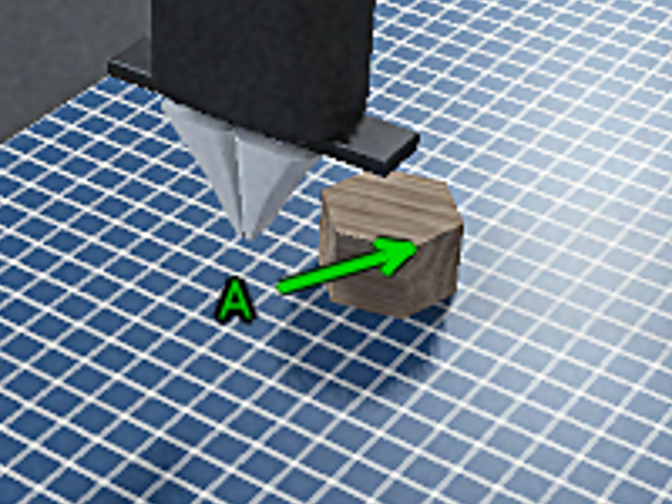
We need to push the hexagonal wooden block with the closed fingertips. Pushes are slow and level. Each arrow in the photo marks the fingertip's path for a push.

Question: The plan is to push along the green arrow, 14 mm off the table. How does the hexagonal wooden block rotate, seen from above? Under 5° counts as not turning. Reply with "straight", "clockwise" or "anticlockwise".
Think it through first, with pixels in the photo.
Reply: The push goes from (282, 287) to (408, 249).
In the photo, it goes mostly right.
The center of mass is at (389, 241).
The push's line passes below the center of mass.
Pushing right, below the center of mass, turns it counterclockwise.
Answer: anticlockwise
